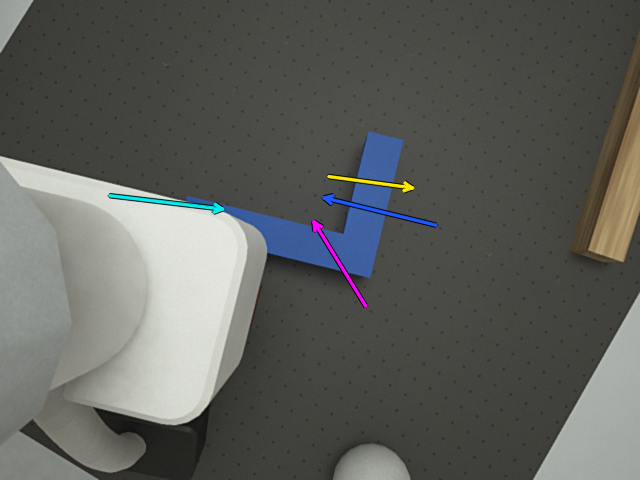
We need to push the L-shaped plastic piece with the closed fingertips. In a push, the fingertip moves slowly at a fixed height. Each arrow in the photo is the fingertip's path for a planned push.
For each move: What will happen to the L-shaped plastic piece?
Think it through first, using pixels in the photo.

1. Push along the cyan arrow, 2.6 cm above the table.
Center of mass: [312, 221]
Path: [109, 195] to [222, 209]
The line of the push goes through the center of mass.
That leaves almost no lever to turn it.
Answer: It slides along with almost no turn.
